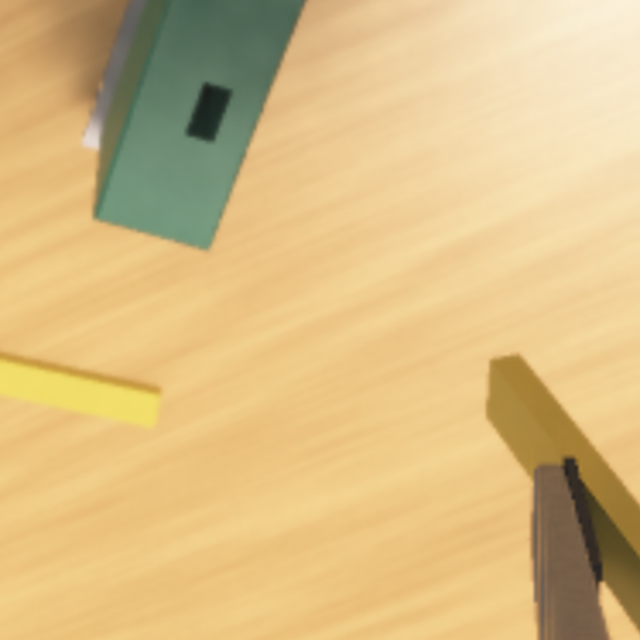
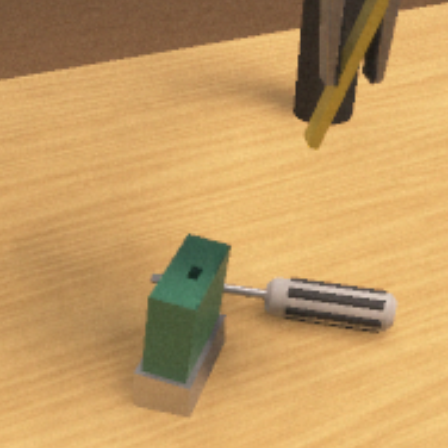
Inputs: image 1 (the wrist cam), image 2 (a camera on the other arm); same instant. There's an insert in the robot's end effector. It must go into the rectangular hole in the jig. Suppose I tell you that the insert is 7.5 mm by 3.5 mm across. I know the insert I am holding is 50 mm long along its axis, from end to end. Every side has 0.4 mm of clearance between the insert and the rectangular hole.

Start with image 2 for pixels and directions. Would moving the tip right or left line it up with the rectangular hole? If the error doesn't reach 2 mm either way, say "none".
left

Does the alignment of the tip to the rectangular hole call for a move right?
no

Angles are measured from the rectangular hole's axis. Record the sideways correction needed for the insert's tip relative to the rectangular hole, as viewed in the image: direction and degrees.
Right, 12°

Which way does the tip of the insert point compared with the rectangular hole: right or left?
Left

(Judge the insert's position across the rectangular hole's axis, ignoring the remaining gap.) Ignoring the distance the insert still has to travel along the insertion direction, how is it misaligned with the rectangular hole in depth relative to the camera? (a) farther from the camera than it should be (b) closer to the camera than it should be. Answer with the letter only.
b

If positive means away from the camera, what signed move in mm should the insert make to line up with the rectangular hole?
+5.2 mm

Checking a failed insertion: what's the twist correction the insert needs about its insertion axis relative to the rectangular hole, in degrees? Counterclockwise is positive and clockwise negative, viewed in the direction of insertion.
-23°

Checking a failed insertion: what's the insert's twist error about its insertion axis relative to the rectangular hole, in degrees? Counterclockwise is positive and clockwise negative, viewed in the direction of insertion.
23°

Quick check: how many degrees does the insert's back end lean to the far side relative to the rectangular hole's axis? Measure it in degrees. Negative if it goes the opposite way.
-1

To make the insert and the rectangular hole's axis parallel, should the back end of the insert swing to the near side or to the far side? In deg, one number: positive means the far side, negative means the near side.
1
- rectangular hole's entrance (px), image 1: [208, 112]
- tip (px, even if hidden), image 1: [500, 382]
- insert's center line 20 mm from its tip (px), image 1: [585, 494]
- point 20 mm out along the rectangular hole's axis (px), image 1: [214, 165]
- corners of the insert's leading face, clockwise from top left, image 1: [491, 359], [513, 355], [509, 405], [487, 409]
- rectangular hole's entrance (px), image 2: [194, 273]
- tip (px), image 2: [310, 143]
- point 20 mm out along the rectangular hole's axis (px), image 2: [201, 224]
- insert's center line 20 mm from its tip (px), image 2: [339, 81]
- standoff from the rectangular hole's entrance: 57.2 mm
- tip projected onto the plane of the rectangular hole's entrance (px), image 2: [274, 295]
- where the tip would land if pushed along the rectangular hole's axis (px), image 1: [410, 178]
